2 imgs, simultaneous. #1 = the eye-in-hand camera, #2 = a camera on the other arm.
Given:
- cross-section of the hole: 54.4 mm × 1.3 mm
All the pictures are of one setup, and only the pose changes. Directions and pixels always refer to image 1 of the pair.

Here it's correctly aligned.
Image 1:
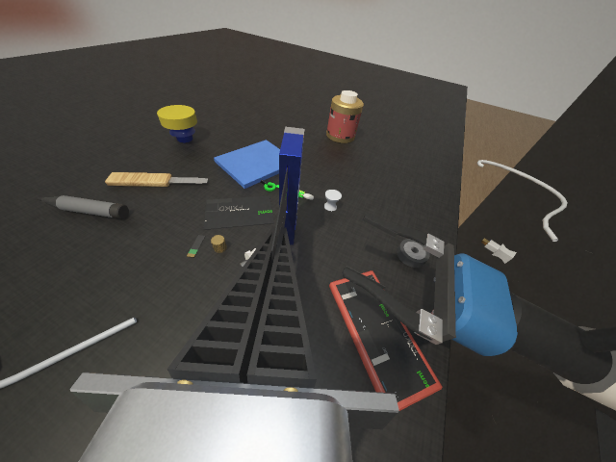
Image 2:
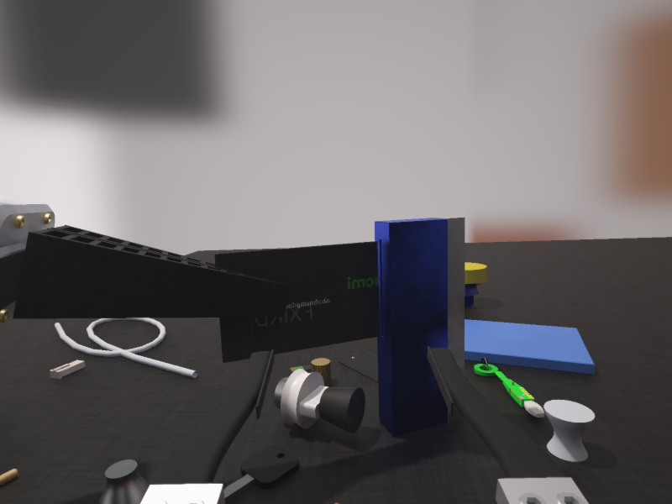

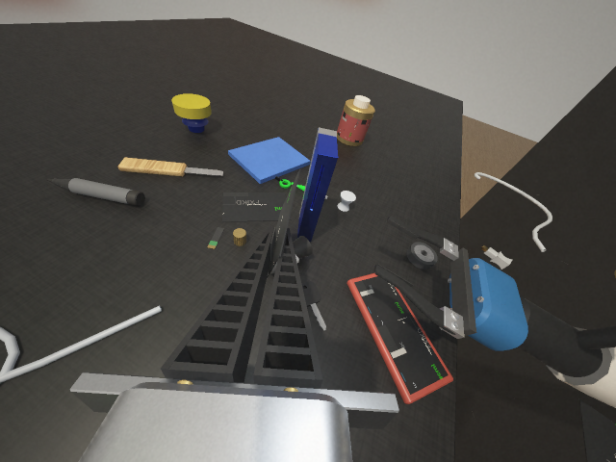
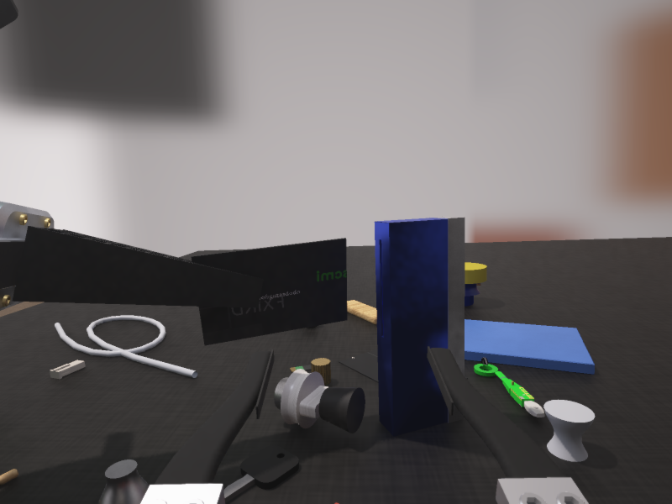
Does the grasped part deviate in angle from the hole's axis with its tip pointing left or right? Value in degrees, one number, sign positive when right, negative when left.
+4.0
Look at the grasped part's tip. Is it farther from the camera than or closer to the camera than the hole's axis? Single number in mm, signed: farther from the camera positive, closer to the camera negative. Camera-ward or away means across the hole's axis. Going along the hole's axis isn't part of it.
-4.0
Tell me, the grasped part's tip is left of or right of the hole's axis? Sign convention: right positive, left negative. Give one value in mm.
-25.0
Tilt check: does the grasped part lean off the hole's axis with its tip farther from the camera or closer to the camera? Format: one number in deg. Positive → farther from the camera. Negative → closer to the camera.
-2.4
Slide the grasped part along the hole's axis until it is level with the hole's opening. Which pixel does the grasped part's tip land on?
(291,183)
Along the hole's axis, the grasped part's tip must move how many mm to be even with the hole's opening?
10.5 mm

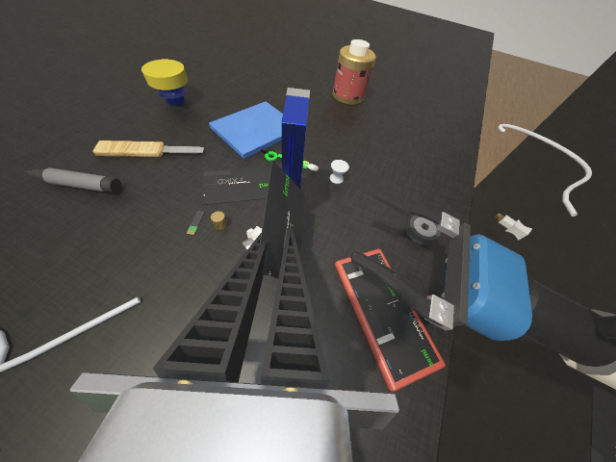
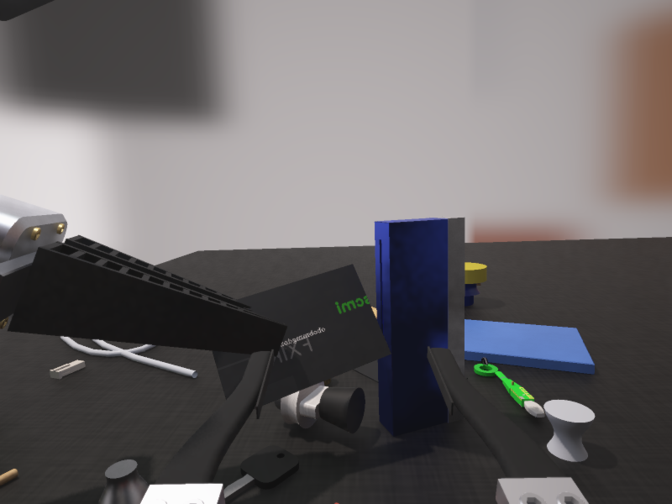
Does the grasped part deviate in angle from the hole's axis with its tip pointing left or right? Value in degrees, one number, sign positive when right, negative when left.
-1.3
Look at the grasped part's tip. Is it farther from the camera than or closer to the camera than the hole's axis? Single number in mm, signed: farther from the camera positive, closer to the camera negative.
+9.3
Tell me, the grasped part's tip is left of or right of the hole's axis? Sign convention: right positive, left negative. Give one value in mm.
+1.6
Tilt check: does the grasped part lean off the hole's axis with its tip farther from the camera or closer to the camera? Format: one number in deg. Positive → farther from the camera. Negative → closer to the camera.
-10.7
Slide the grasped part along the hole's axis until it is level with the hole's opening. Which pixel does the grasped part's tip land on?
(291,173)
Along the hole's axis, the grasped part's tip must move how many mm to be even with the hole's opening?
6.9 mm

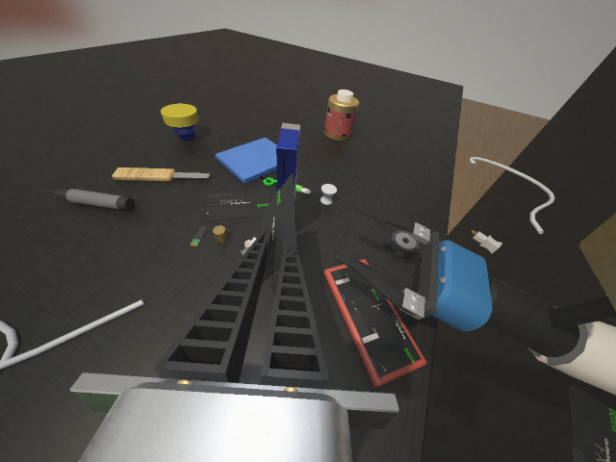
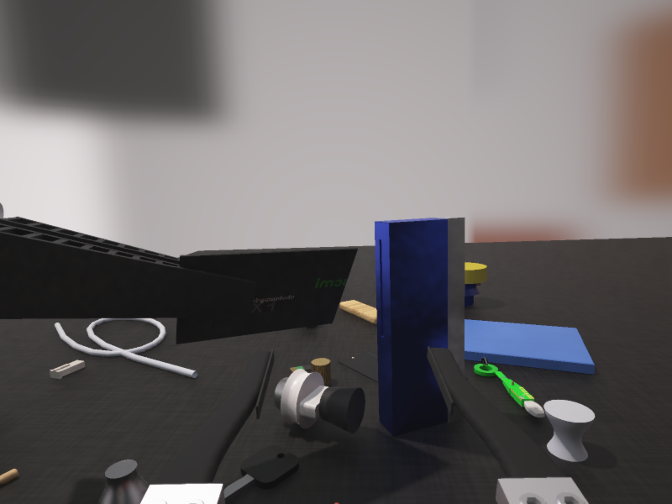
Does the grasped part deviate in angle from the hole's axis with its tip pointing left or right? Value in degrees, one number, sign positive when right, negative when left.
-6.1
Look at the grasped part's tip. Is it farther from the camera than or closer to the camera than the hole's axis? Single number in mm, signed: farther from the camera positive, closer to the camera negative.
-1.4
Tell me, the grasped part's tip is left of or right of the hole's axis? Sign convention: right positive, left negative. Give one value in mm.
-4.6
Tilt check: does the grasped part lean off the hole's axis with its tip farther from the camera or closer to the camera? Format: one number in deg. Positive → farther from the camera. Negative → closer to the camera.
+4.1
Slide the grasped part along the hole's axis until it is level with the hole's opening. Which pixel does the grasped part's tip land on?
(279,180)
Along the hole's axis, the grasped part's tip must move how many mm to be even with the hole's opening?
20.5 mm

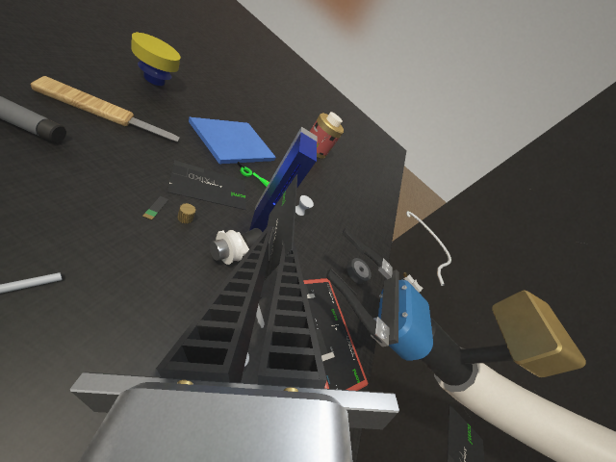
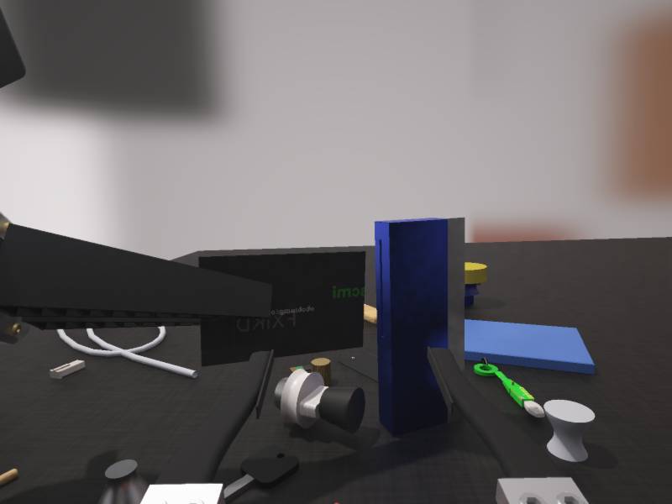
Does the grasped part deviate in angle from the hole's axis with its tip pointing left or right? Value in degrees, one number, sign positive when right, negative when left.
-0.9
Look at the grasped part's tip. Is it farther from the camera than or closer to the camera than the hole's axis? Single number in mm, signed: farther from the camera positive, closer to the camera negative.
+4.4
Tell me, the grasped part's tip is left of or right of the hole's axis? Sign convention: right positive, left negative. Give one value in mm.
-2.0
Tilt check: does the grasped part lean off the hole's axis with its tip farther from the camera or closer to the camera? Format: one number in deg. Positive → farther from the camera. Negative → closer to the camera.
+2.7
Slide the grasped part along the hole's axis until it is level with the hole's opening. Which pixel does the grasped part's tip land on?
(283,189)
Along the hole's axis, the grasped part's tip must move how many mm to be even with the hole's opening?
10.6 mm

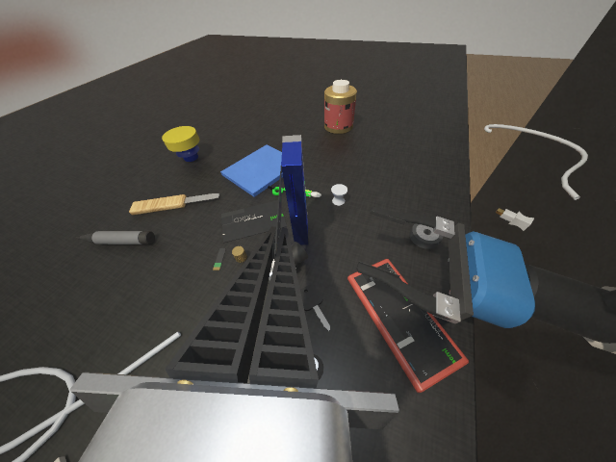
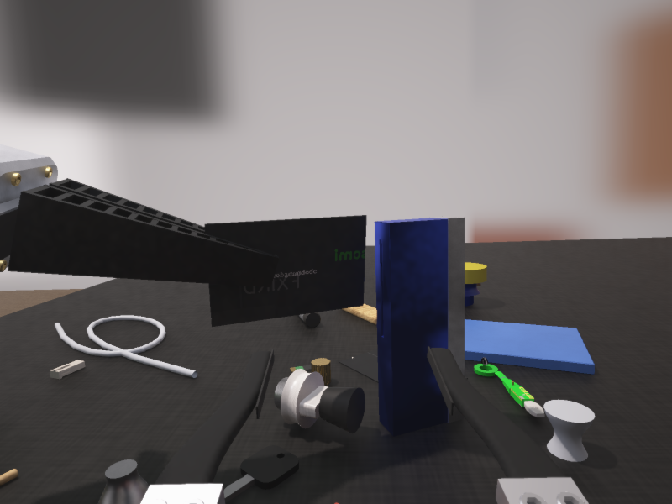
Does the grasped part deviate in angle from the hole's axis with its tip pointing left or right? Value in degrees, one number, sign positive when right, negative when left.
0.0
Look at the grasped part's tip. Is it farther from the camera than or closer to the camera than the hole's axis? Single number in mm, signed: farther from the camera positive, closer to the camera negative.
-12.8
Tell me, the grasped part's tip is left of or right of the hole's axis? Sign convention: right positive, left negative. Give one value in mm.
-12.2
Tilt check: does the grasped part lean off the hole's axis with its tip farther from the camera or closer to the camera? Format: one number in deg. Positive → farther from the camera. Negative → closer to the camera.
0.0
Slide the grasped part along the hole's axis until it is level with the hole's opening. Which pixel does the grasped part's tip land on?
(281,186)
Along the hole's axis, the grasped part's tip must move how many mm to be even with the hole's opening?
5.0 mm
